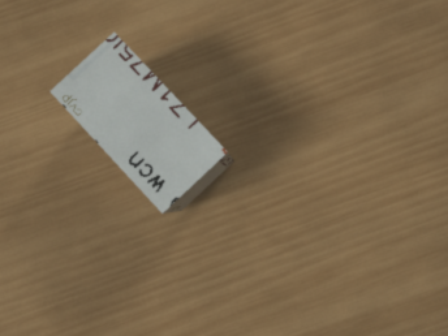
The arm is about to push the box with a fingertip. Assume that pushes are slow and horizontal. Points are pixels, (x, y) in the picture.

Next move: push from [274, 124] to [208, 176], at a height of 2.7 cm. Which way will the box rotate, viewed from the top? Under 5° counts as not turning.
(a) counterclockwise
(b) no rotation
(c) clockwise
c

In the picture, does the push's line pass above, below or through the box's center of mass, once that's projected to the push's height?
Below it

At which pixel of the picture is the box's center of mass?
[151, 129]
